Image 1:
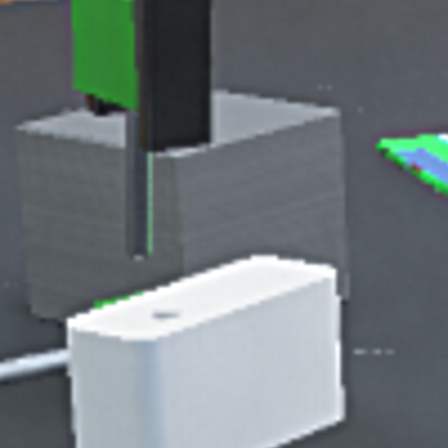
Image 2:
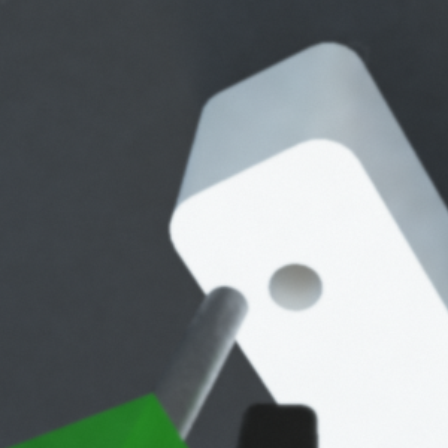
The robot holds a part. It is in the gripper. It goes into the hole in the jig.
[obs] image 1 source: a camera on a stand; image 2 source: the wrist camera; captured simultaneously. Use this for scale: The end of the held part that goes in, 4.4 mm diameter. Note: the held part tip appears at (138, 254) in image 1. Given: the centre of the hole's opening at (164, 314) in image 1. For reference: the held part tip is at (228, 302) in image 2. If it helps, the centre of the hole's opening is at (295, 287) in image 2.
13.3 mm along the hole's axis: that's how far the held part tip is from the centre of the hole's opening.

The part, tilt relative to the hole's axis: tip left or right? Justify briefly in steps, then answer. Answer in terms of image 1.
Tip at (138, 254)
20 mm back along its center line: (138, 148)
If it were straight, that would be at (130, 143)
The difference has a component of 7.7 px right
At about 5.81 px/mm, that's 7.7 / 5.81 = 1.3 mm
Its rear end leans asin(1.3 / 20) = 4° that way, so its tip points left
Final answer: Left

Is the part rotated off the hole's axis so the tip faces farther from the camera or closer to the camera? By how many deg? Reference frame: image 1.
Farther, 10°

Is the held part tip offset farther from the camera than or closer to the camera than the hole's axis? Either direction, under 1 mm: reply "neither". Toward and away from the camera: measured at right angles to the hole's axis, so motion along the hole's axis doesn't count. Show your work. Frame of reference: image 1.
Image 1: tip at (138, 254), hole at (164, 314)
Image 2: tip at (228, 302), hole at (295, 287)
Let g be the gap along the axis, d the offset away from image 1's camera, and s the offset to the right in image 1
s ≈ -3.9 mm
In image 1 it looks 10.8 mm out along the axis: 0.96 g + 0.27 d = 10.8
In image 2 it looks -6.3 mm across the axis (right is positive): 0.98 d - 0.19 s = -6.3
Solving: g = 13.3 mm, d = -7.2 mm
Final answer: Closer
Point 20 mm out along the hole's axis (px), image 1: (157, 206)
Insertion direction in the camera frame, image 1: [0.04, 0.95, 0.32]
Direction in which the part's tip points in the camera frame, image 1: [-0.05, 0.88, 0.46]
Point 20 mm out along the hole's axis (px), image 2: (284, 392)
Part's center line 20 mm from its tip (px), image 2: (164, 421)
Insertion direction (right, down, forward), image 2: [-0.05, -0.37, 0.93]
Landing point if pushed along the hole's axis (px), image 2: (240, 239)
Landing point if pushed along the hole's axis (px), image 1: (143, 327)
